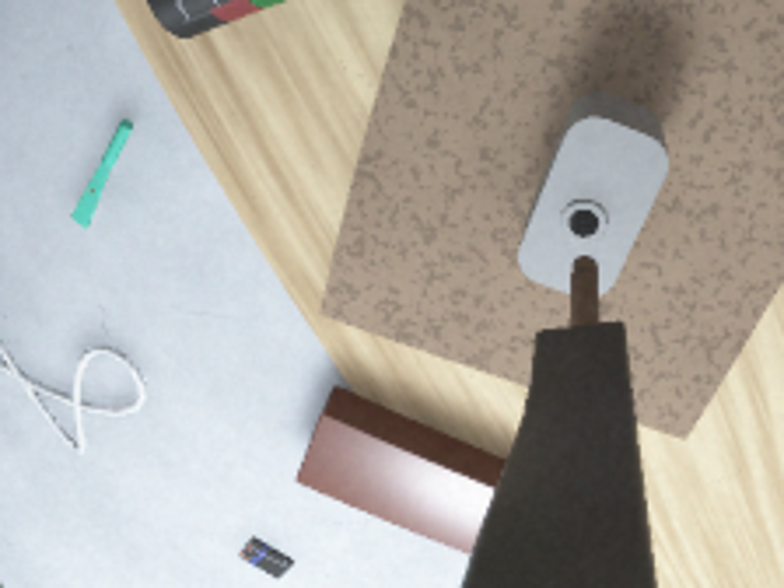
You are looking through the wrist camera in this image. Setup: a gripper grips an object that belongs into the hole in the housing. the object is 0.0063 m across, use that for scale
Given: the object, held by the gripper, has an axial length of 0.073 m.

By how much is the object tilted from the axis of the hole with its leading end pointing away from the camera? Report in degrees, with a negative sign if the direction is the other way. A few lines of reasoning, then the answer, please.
Leading end at (584,266)
20 mm back along its center line: (584,303)
If it were straight, that would be at (581,309)
The difference has a component of 6.8 px closer to the camera
At about 3.94 px/mm, that's 6.8 / 3.94 = 1.7 mm
Its rear end leans asin(1.7 / 20) = 5° that way, so its leading end points farther from the camera
Answer: 5
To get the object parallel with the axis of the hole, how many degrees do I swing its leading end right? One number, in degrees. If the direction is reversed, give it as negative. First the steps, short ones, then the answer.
Leading end at (584,266)
20 mm back along its center line: (584,303)
If it were straight, that would be at (581,309)
The difference has a component of 3.0 px right
At about 4.59 px/mm, that's 3.0 / 4.59 = 0.7 mm
Its rear end leans asin(0.7 / 20) = 2° that way, so its leading end points left
Answer: 2
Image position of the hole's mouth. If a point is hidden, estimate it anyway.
(583,223)
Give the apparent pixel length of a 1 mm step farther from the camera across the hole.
3.3
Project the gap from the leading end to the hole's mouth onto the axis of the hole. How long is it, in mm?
29.1 mm
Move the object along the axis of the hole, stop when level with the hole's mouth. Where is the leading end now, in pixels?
(588,216)
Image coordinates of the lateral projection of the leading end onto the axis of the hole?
(579,274)
